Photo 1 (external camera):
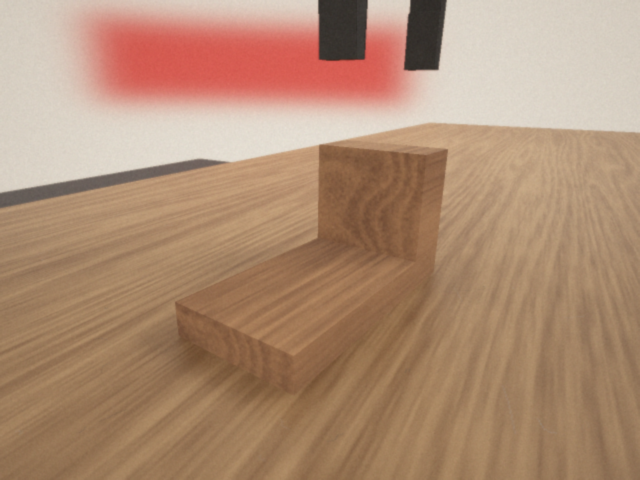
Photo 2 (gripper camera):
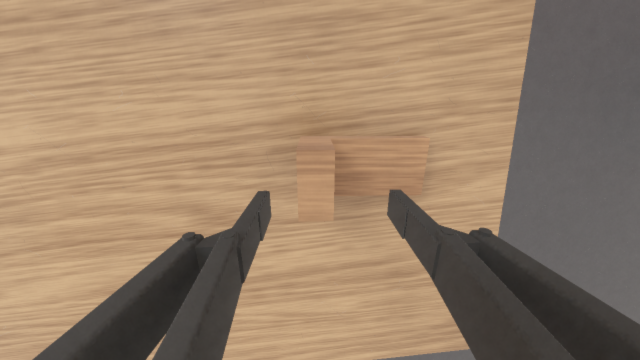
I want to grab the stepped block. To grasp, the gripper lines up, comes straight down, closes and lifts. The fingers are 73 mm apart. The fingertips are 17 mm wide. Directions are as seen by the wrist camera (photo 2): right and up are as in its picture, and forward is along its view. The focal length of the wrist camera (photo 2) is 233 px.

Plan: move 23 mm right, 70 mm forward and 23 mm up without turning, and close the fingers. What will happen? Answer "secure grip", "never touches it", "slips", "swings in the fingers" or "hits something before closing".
hits something before closing
